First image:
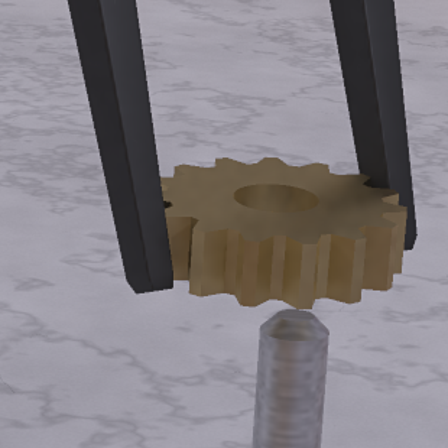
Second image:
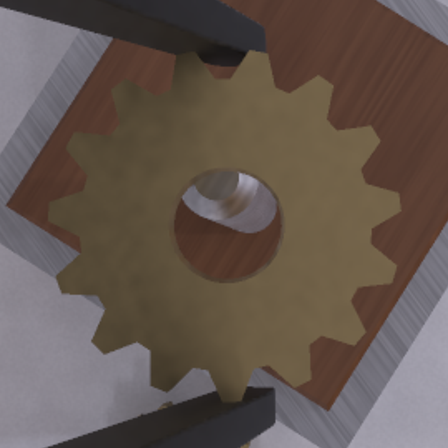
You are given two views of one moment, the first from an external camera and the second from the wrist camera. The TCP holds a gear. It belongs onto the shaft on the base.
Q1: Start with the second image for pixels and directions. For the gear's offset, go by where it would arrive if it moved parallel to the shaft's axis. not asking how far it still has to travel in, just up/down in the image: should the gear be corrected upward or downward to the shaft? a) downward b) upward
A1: b
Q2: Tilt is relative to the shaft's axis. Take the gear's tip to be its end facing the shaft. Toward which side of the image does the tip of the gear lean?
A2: Left
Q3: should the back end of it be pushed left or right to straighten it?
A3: left
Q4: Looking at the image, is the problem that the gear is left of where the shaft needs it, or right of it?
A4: It's right of it.
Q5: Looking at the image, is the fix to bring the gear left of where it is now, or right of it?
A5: The fix is to bring it left.
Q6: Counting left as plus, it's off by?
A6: -2.0 mm
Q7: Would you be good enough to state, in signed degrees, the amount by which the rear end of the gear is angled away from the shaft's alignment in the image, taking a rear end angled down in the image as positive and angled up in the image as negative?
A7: +2°
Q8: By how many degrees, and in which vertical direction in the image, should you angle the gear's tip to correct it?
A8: 2° down
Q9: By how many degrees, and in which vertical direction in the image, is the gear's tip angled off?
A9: 2° up
